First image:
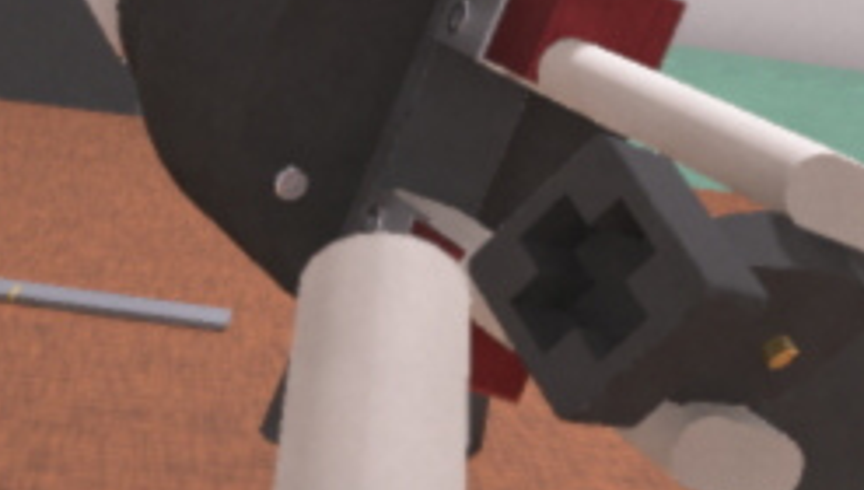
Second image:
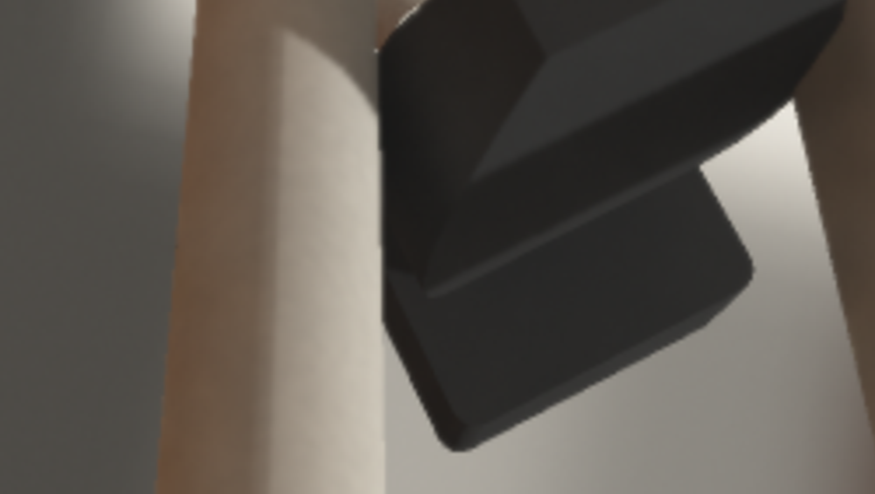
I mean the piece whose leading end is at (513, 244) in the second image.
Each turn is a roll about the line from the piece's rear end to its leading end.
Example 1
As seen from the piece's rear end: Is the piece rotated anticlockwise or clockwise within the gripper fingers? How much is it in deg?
26.8° anticlockwise
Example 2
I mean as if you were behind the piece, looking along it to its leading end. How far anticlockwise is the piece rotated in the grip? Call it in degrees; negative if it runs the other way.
26.8
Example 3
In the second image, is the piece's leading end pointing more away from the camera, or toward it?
Away
